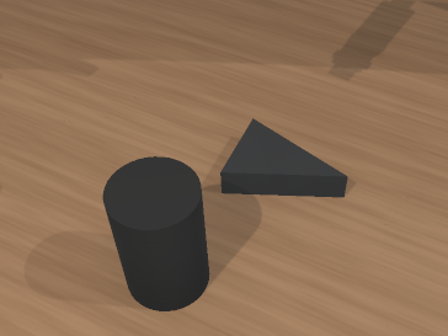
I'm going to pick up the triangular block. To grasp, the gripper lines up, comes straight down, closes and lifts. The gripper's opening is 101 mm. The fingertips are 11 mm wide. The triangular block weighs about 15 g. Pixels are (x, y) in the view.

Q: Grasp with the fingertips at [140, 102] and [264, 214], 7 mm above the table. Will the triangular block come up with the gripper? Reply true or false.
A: false
